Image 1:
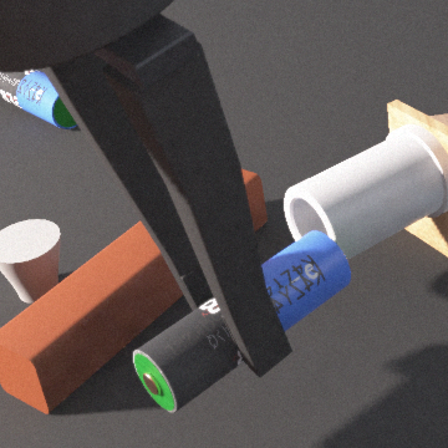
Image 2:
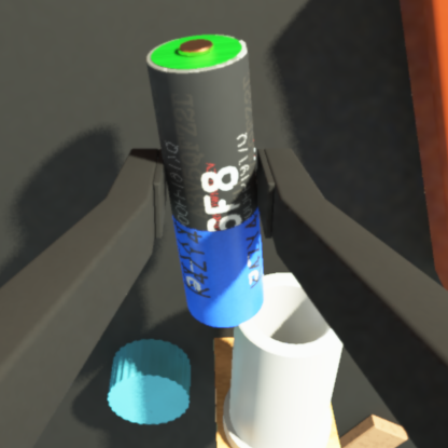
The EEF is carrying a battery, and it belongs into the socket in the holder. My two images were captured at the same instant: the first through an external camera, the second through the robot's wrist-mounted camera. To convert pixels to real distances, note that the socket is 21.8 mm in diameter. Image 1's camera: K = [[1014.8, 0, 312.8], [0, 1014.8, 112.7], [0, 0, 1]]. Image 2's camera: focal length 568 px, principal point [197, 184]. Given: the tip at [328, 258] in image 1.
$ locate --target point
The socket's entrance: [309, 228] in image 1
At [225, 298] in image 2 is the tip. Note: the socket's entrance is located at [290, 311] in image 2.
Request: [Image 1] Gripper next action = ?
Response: Swing the battery's back end 5.8° toward the top of the picture and 3.6° away from the viewer, pivoting on its tip. Shift the battery 1.16 cm toward the top of the picture and 1.39 cm away from the viewer. Then guide it straight in.

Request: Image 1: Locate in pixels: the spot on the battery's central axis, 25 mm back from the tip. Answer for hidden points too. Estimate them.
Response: [271, 299]

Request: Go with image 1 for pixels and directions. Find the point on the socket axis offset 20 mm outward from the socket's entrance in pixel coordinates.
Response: [260, 254]

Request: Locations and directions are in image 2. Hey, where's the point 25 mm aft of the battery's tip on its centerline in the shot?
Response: [217, 225]

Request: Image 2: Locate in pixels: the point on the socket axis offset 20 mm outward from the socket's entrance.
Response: [297, 257]

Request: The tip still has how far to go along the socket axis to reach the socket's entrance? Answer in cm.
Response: 0.53 cm

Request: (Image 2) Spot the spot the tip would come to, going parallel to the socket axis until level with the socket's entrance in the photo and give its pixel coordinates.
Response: [225, 312]

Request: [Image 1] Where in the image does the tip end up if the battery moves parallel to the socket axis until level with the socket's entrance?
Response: [341, 251]

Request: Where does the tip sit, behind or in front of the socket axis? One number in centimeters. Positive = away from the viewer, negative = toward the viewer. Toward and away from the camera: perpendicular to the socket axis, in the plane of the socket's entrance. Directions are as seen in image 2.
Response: -0.33

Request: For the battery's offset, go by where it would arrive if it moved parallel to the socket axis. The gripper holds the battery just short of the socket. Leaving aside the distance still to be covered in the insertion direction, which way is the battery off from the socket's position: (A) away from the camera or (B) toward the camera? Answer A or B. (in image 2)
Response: B

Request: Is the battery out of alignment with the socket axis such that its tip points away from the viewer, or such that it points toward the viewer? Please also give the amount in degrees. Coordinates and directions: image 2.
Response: 0.9° toward
